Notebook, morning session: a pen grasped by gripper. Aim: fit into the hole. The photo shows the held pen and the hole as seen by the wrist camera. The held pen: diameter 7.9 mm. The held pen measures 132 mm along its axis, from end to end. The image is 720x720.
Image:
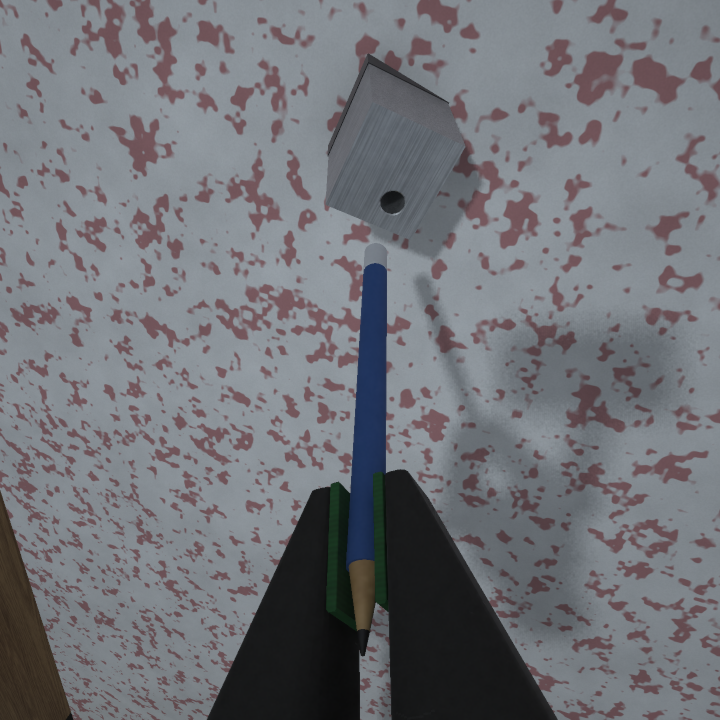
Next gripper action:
Swing the pen's tail end 3.3° to the right, pivoting on its leading end. Move the pen 7.6 mm to the right and 8.0 mm nearer to the camera. Then guide it straight in.

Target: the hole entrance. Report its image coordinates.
(392, 203)

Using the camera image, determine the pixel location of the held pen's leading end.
(375, 251)

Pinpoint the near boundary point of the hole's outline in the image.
(391, 191)

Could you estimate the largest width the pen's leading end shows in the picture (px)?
17 px

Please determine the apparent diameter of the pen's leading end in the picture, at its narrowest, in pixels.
14 px

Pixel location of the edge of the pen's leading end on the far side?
(376, 258)

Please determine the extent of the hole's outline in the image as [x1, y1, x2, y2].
[380, 191, 404, 214]

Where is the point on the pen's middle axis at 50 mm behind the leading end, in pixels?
(372, 347)

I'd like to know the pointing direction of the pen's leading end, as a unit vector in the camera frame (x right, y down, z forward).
[0.04, -0.68, 0.73]

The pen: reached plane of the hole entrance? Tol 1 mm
No

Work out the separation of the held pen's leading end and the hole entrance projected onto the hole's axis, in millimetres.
18.5 mm

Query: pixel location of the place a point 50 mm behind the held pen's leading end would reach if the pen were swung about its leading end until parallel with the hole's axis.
(382, 344)

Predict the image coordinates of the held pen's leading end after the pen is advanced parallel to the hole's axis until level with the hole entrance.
(374, 225)
